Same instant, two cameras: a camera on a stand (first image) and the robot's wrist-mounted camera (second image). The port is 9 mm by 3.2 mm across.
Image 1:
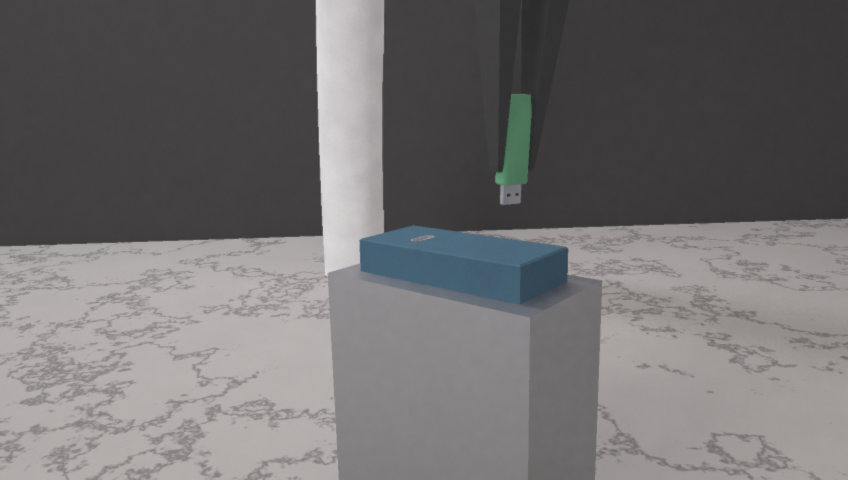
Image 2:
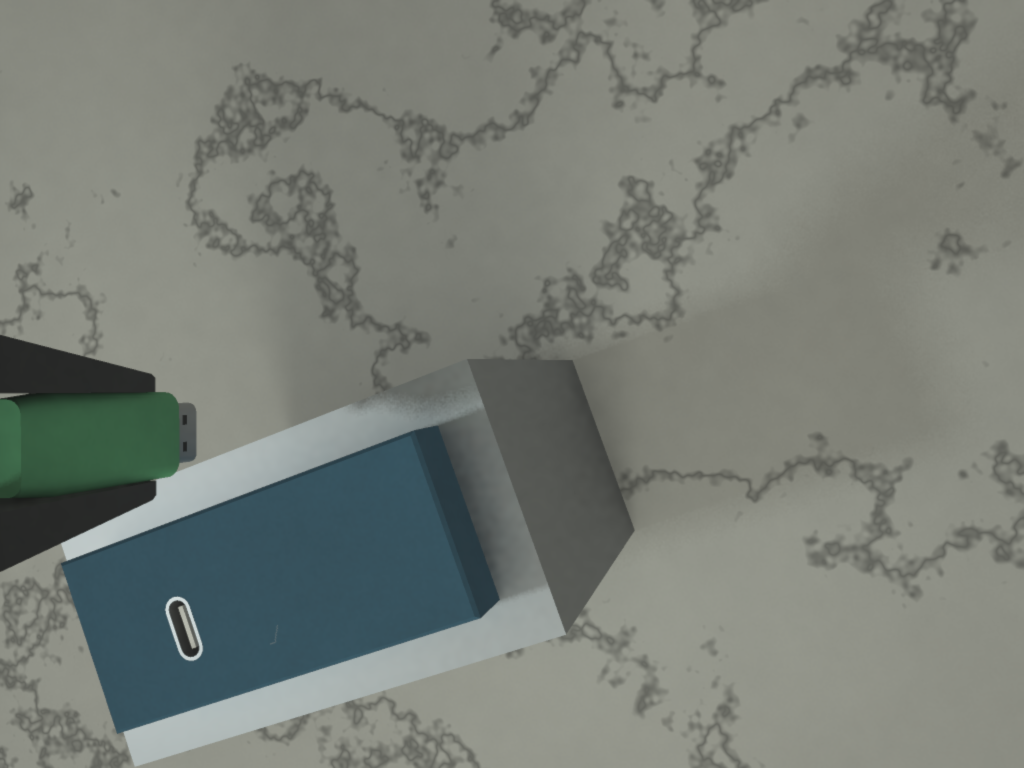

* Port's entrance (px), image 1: (422, 238)
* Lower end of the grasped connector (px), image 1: (510, 203)
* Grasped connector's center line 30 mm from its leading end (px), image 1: (515, 115)
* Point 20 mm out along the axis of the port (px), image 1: (421, 179)
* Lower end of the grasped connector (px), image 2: (189, 432)
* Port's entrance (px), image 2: (184, 628)
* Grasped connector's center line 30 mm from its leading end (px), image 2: (45, 444)
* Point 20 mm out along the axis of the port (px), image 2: (97, 669)
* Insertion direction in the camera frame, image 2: [0.24, -0.03, 0.97]
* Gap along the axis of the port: 10 mm
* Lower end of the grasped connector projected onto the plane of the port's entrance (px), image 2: (225, 427)
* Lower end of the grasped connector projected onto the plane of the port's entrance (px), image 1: (509, 231)

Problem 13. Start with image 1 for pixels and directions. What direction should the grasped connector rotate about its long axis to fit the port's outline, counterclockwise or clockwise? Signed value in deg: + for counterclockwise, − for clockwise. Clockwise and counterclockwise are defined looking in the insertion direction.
+20

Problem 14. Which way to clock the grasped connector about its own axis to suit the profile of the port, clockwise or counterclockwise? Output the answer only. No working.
Counterclockwise

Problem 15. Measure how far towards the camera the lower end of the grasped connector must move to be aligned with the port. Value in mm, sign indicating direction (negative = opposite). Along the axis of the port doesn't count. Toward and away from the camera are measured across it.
+11

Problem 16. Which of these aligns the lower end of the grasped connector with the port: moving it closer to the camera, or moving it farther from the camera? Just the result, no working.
Closer

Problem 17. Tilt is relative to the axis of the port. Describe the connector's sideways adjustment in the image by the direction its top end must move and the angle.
Left, 3°

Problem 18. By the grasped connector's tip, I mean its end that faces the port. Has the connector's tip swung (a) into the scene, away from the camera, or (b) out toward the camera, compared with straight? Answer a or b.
a

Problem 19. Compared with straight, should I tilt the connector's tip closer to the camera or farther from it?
Closer to the camera.
